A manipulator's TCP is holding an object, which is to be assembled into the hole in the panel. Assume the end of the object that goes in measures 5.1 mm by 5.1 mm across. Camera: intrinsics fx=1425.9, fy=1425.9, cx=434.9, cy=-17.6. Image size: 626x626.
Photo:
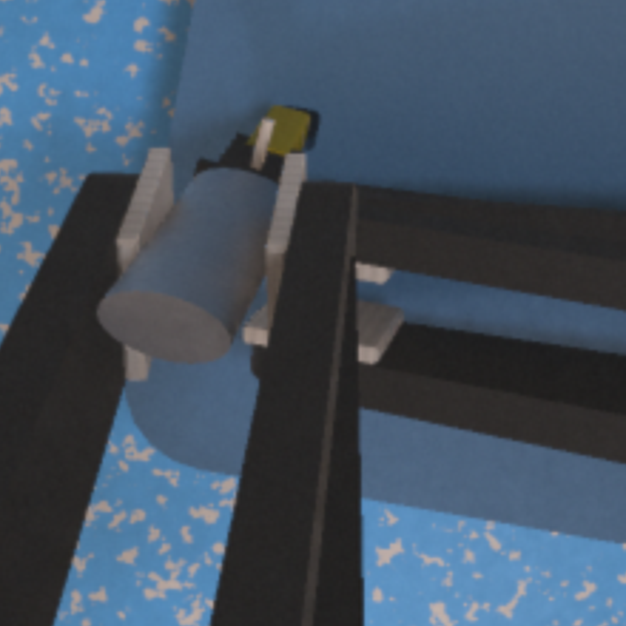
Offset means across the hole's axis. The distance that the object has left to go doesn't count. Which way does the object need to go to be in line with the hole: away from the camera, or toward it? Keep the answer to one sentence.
It needs to go away from the camera.
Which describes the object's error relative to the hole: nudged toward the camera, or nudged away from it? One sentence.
It's nudged toward the camera.
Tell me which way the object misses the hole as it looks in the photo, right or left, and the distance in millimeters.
Left, 1.2 millimeters
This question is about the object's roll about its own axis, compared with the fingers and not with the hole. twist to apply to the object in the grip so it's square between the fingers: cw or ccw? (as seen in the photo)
ccw
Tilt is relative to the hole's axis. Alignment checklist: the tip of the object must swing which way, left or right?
left
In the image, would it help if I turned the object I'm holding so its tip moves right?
No
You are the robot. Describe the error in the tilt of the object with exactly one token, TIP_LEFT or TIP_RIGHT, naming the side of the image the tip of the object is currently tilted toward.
TIP_RIGHT
